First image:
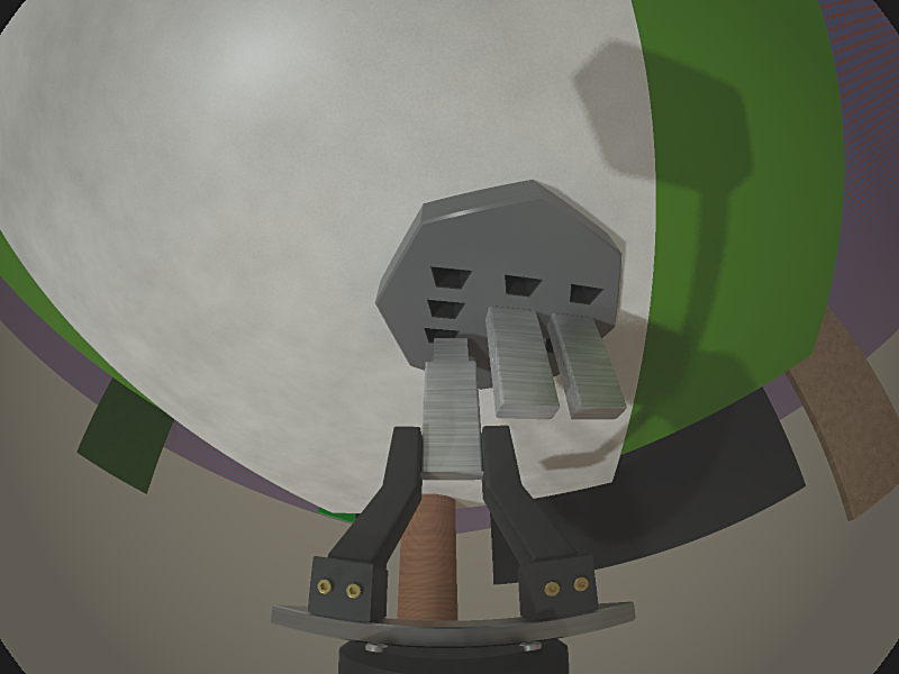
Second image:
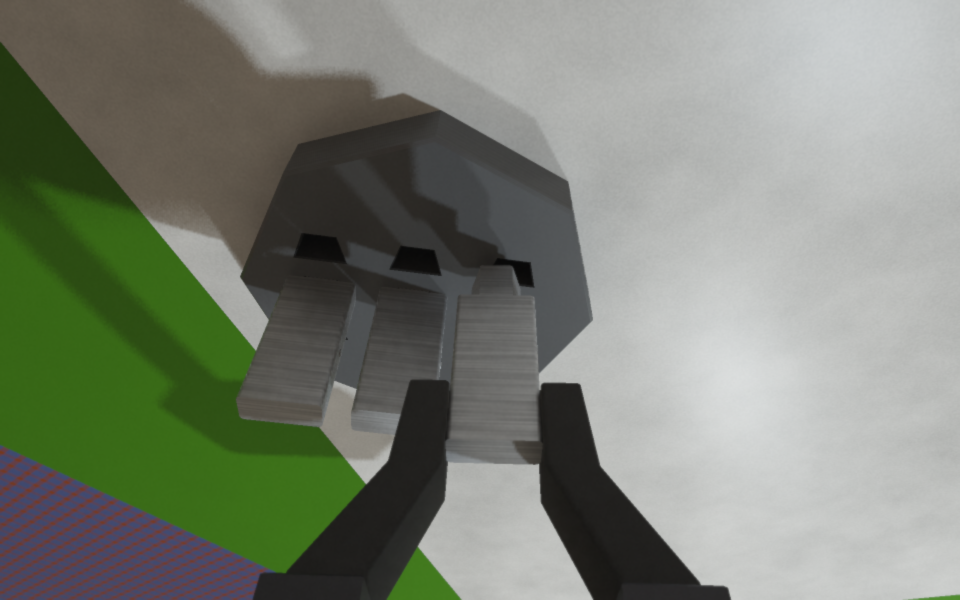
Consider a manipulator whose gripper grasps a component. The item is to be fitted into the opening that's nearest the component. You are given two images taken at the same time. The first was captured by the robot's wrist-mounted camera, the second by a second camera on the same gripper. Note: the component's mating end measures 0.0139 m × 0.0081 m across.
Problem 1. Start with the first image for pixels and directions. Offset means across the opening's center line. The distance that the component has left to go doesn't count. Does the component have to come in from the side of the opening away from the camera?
Yes
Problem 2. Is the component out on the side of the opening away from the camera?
Yes
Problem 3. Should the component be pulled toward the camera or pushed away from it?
pulled
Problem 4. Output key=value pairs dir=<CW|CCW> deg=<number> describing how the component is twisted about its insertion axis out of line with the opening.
dir=CCW deg=8
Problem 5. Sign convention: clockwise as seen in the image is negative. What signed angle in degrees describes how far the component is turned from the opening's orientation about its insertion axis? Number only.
8
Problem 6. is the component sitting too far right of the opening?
yes
